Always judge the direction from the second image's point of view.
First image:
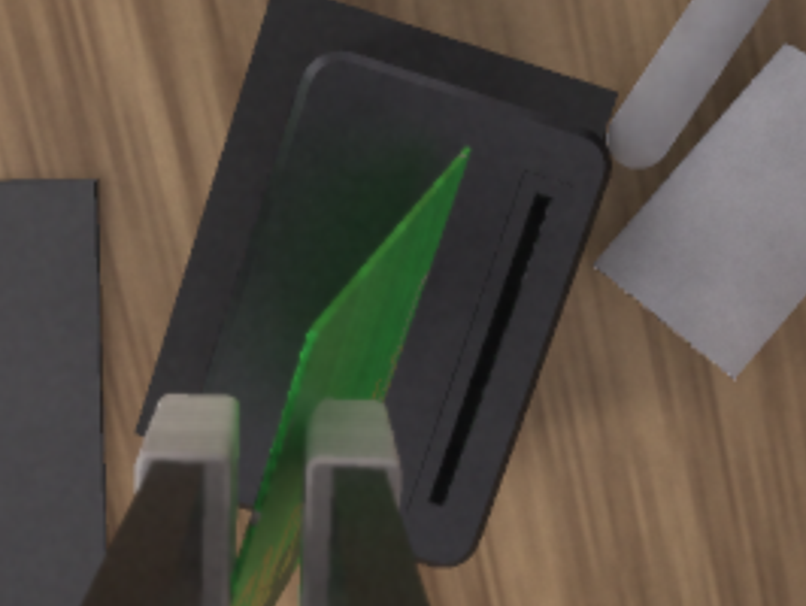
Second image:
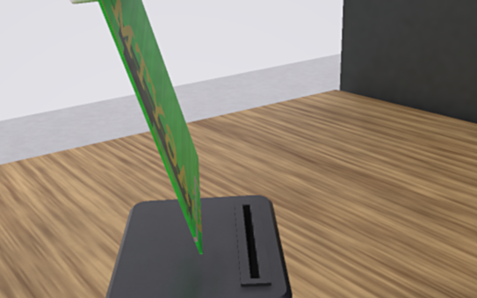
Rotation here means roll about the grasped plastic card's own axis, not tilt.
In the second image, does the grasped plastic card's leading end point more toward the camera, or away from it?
Away
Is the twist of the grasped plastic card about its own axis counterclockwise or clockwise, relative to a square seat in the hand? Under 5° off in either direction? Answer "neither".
Clockwise
